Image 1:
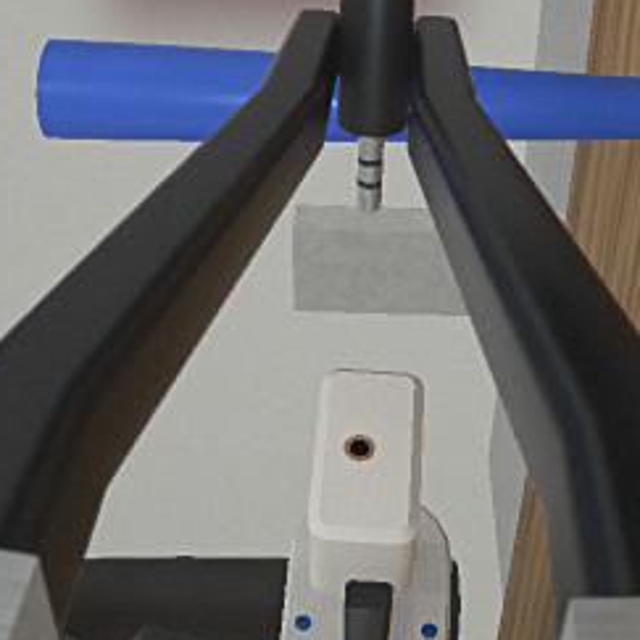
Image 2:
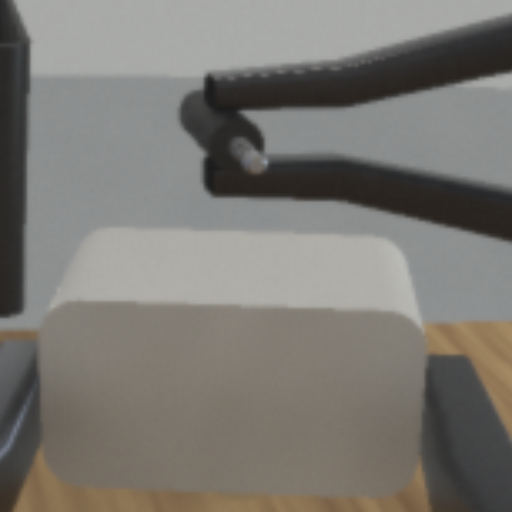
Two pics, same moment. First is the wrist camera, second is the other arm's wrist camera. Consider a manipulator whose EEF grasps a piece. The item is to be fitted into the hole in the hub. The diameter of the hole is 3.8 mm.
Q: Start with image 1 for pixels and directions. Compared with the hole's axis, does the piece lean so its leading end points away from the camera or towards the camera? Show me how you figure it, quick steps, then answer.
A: Leading end at (368, 208)
30 mm back along its center line: (377, 12)
If it were straight, that would be at (375, 43)
The difference has a component of 38.2 px away from the camera
At about 4.8 px/mm, that's 38.2 / 4.8 = 8.0 mm
Its tail end leans asin(8.0 / 30) = 15° that way, so its leading end points towards the camera
So: towards
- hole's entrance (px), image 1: (359, 448)
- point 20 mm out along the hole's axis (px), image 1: (361, 391)
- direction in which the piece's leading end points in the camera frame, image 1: [-0.04, 0.91, 0.42]
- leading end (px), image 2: (257, 165)
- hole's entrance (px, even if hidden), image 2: (243, 296)
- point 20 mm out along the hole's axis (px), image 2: (248, 247)
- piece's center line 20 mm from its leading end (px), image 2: (229, 138)
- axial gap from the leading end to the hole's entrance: 67.4 mm
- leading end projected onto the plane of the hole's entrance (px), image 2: (243, 295)
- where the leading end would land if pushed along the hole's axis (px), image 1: (358, 448)
